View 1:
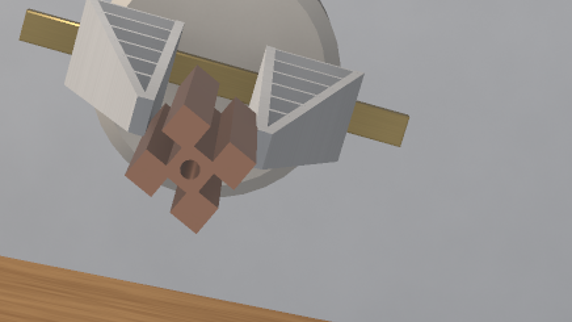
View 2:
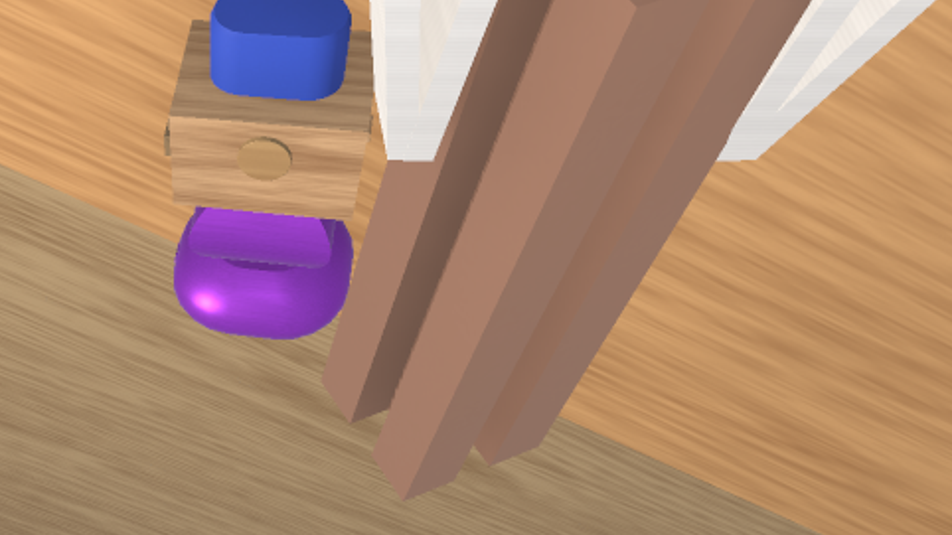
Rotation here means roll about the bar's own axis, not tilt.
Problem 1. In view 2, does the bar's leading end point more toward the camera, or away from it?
Away

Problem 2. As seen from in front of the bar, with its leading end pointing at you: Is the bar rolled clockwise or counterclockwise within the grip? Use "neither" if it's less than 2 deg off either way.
Clockwise

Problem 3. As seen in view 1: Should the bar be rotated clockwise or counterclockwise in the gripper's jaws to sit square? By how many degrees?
Counterclockwise, 24 deg
